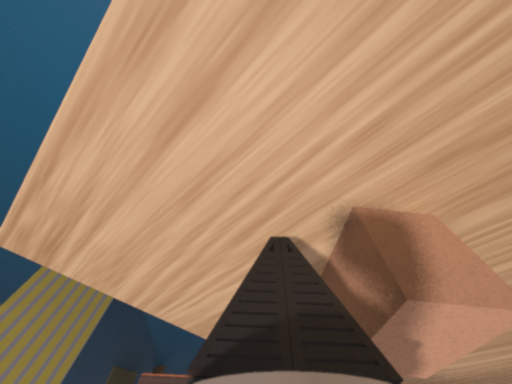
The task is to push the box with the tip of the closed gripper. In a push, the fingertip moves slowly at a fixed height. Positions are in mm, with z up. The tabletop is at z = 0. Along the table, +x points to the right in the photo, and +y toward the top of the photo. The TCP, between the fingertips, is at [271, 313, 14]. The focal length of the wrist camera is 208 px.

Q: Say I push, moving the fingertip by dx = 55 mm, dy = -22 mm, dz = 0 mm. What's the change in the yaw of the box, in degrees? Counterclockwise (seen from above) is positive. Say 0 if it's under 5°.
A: 0

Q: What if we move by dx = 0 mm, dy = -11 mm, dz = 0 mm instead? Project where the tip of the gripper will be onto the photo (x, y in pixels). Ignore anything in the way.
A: [278, 254]
